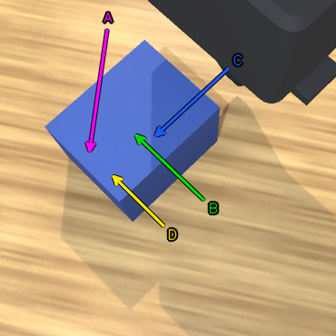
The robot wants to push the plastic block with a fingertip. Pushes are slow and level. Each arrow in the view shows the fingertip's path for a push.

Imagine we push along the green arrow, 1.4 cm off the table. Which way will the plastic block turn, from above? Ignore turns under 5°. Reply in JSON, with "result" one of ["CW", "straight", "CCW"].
{"result": "straight"}
